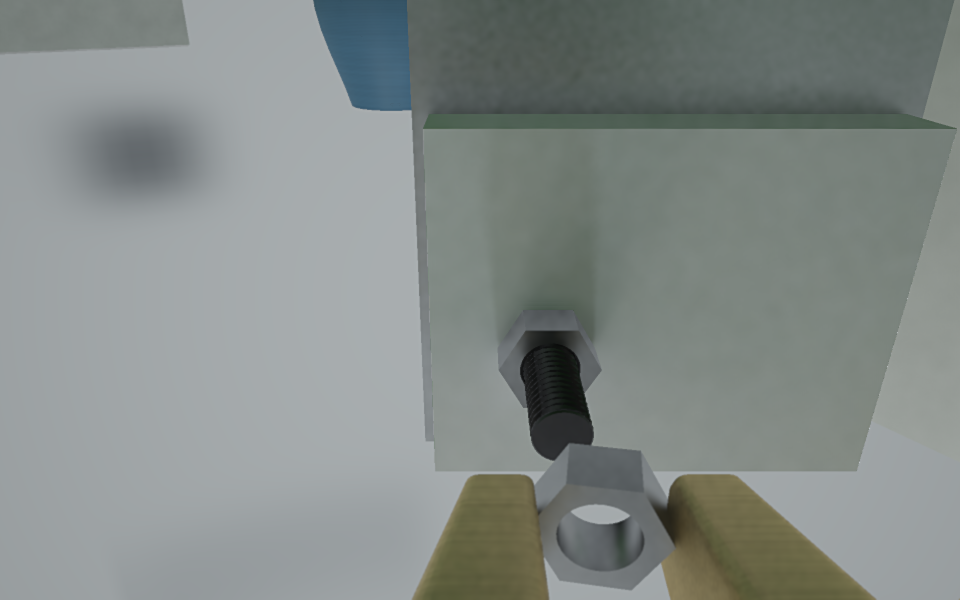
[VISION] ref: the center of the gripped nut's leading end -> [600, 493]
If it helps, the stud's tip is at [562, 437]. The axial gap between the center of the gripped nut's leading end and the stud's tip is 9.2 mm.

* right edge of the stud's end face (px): [593, 431]
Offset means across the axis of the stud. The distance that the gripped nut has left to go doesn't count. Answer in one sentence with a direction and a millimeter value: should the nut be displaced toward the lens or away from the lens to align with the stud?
It should be displaced 1 mm toward the lens.
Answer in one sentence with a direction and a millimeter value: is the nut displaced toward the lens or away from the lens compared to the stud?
It is displaced 1 mm away from the lens.
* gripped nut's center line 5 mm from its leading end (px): [599, 526]
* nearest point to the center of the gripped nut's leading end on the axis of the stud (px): [572, 488]
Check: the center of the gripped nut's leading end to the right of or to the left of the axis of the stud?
right
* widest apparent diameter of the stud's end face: 63 px
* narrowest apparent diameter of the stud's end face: 51 px
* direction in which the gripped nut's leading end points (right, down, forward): [0.17, -0.41, 0.90]
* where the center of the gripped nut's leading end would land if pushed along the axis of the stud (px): [588, 441]
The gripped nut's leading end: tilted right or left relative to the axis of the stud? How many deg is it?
10° right
